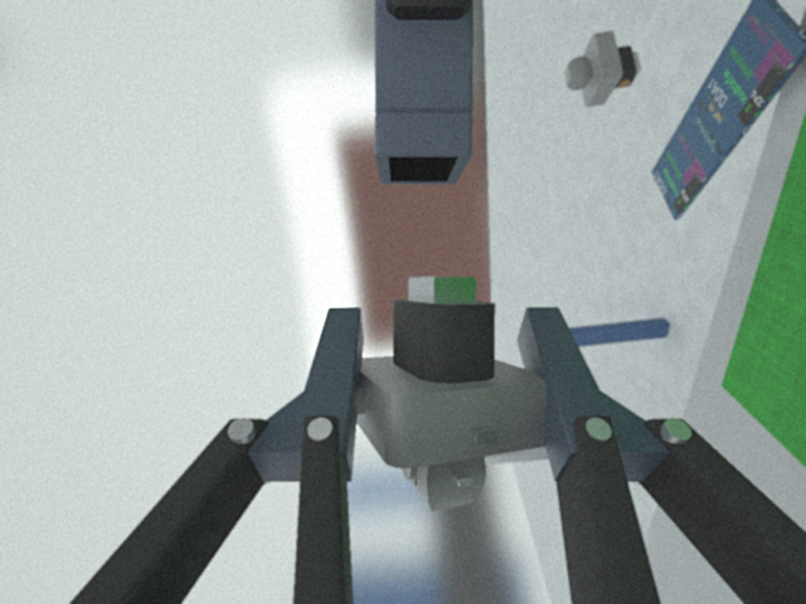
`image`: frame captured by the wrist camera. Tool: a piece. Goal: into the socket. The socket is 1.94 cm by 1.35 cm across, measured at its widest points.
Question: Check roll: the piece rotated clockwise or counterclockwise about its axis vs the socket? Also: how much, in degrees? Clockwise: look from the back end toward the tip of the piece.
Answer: clockwise, 19 degrees
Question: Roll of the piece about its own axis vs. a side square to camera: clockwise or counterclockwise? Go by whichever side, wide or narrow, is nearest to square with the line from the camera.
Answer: clockwise
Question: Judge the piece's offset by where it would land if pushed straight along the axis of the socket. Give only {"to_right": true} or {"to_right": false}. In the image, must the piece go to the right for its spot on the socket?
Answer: {"to_right": false}
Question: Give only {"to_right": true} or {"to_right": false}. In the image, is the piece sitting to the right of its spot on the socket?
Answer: {"to_right": true}
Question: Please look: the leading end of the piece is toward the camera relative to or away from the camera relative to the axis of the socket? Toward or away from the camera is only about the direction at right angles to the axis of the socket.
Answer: away
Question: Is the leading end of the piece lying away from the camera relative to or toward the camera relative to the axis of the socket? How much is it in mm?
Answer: away, 15.8 mm
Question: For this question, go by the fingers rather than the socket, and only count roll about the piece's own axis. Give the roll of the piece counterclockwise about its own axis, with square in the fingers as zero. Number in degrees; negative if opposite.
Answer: -19
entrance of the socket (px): (420, 170)
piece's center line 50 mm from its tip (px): (439, 468)
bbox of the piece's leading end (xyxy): [410, 276, 474, 277]
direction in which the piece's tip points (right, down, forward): [0.00, -1.00, -0.05]
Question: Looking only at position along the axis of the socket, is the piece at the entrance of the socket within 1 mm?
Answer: no
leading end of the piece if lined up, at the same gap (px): (420, 276)
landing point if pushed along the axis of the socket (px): (440, 187)
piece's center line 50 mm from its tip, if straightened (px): (439, 468)
